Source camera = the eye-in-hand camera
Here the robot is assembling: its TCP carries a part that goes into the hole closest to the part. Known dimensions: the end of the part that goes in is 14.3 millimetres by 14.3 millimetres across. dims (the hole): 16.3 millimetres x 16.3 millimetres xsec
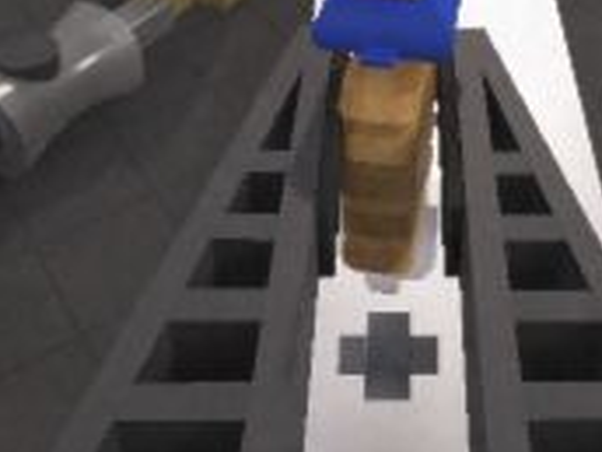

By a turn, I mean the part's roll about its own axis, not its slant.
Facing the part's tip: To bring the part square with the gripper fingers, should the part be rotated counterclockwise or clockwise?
Clockwise

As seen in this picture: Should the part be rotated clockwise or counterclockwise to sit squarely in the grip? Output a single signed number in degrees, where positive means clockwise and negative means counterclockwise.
-9

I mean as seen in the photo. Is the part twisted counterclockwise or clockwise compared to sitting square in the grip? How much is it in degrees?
9° clockwise

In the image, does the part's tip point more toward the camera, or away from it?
Away
